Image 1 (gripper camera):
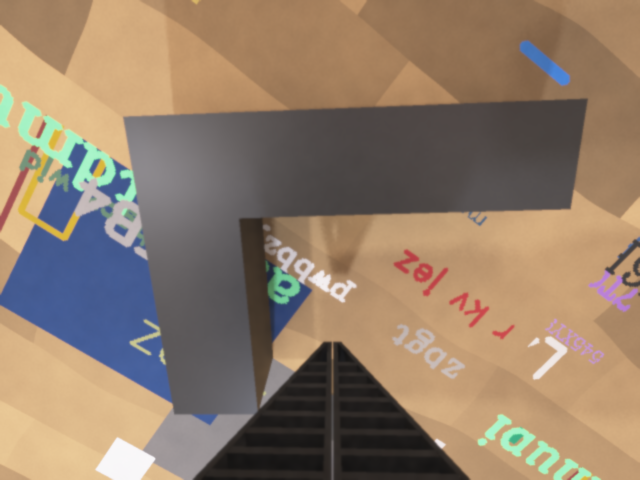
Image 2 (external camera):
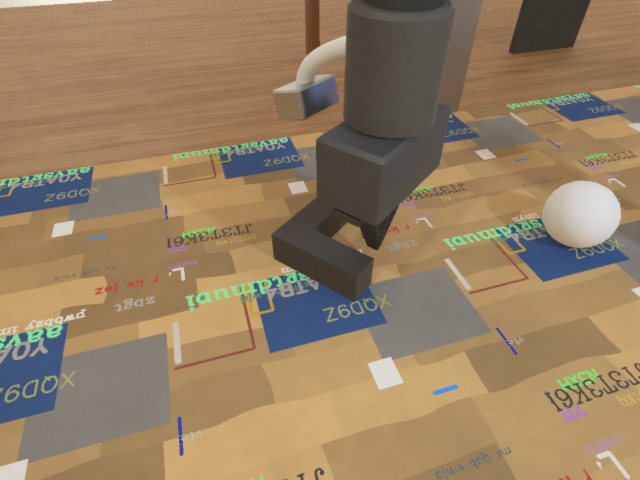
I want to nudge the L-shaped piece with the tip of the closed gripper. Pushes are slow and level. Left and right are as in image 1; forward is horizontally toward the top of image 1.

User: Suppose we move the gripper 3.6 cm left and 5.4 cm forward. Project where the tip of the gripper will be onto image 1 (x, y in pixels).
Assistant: (212, 194)

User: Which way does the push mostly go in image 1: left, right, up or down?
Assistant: up

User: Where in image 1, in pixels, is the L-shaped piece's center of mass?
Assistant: (298, 214)

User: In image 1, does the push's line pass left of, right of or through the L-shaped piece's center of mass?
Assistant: Left of it

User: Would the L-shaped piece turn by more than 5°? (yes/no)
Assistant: yes

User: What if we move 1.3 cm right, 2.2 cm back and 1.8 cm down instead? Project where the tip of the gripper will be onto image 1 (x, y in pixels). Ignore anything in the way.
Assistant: (364, 379)
